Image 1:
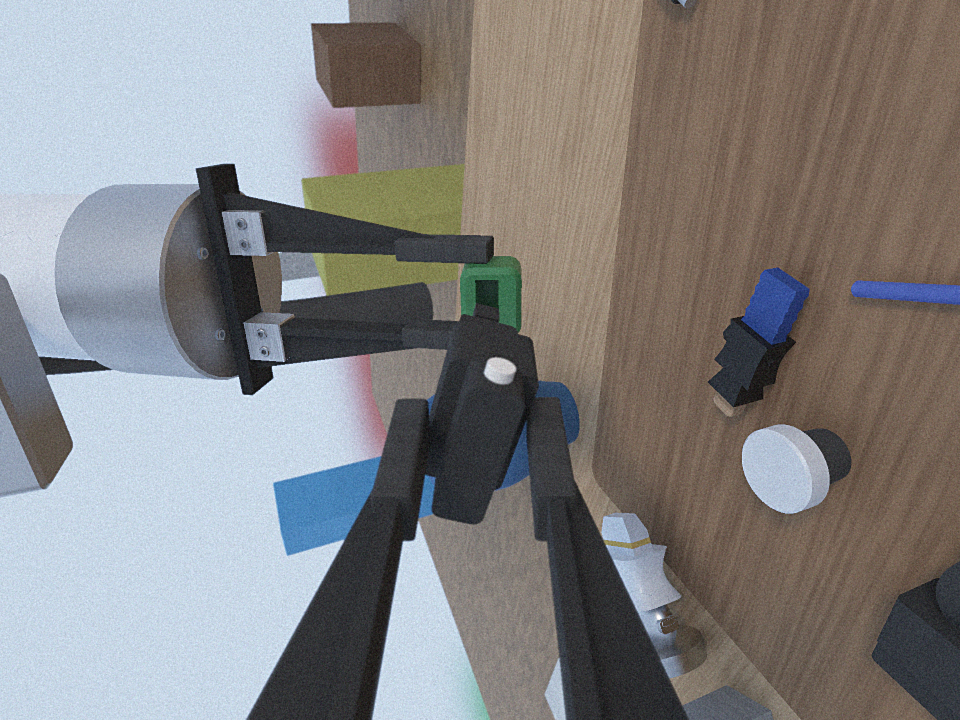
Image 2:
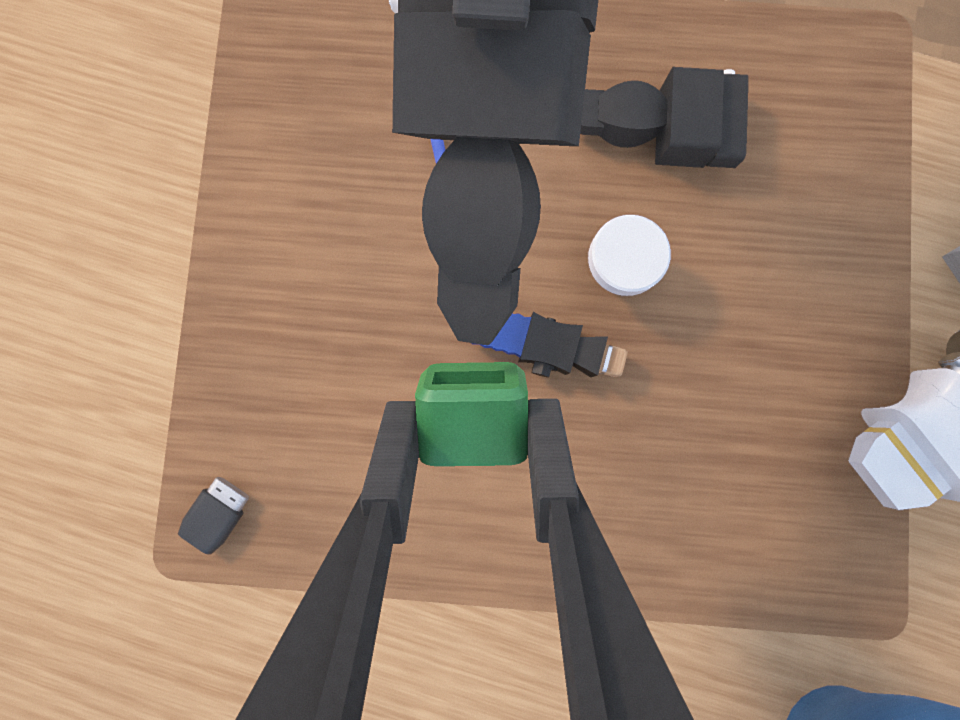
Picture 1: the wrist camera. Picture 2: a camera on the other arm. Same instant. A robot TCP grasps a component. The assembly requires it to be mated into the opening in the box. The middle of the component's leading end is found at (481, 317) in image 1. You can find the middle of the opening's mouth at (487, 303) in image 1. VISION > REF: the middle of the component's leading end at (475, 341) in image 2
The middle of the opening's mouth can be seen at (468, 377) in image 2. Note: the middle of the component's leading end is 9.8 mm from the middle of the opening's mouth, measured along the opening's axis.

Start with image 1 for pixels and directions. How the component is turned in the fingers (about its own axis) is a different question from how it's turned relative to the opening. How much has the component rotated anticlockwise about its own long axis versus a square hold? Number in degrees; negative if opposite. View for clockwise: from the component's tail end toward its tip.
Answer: -16.7

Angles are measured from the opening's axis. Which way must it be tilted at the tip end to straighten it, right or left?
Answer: right

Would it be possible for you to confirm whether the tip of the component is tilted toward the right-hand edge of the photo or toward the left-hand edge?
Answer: It is tilted toward the left-hand edge.

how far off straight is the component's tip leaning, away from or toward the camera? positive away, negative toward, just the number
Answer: -4.7°

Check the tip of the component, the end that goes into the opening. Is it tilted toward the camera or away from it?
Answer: Toward the camera

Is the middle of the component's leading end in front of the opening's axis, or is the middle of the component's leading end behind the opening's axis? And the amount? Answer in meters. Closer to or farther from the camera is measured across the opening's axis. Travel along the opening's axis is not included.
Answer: 0.002 m behind

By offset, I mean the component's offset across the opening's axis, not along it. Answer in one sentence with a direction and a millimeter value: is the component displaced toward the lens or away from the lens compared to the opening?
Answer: It is displaced 2 mm away from the lens.

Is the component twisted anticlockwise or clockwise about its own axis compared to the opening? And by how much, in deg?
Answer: 16.7 degrees clockwise

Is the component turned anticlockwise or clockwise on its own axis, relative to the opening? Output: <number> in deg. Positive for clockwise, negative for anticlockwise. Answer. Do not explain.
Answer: 16.7
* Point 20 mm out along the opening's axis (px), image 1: (484, 322)
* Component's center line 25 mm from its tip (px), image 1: (479, 350)
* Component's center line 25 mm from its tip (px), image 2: (482, 234)
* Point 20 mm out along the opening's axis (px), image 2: (466, 297)
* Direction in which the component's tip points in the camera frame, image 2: [-0.06, 0.95, 0.31]
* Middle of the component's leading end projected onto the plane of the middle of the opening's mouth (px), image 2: (476, 379)
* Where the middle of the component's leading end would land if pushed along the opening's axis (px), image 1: (482, 308)
